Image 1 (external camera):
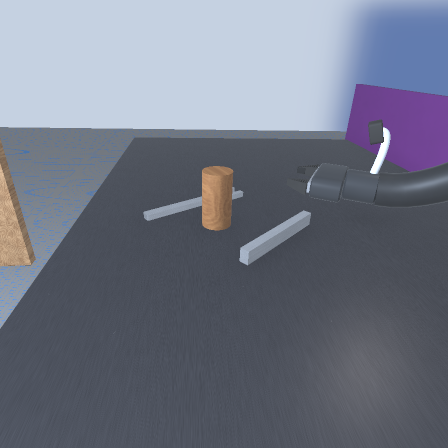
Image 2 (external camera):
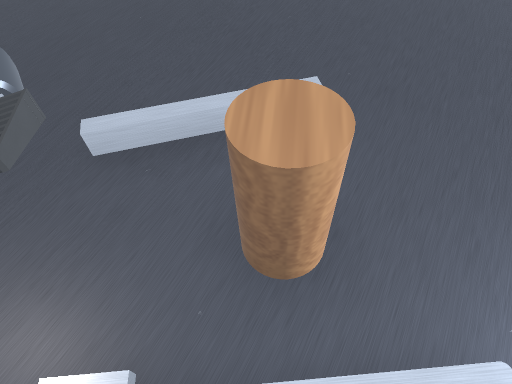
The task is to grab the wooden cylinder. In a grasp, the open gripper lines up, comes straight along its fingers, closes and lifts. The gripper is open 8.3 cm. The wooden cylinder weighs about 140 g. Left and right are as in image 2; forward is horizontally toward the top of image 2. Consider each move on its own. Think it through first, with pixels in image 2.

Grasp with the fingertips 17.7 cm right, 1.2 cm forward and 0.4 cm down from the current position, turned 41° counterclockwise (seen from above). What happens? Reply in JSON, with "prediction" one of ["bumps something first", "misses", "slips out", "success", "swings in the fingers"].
Open fingertips: (223, 245) and (272, 126)
Their height above the table: 5.7 cm
Way in: clear.
The fingers overlap it by 0.8 cm from their tips.
They meet a corner or a slope.
That's too steep for friction to hold.
Answer: {"prediction": "slips out"}

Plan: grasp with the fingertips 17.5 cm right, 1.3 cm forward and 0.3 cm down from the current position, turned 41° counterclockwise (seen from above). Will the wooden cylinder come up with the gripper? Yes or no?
Open fingertips: (219, 242) and (269, 123)
Their height above the table: 5.8 cm
Way in: clear.
The fingers overlap it by 0.6 cm from their tips.
They only catch its edge, so the first finger pushes it aside.
Answer: No
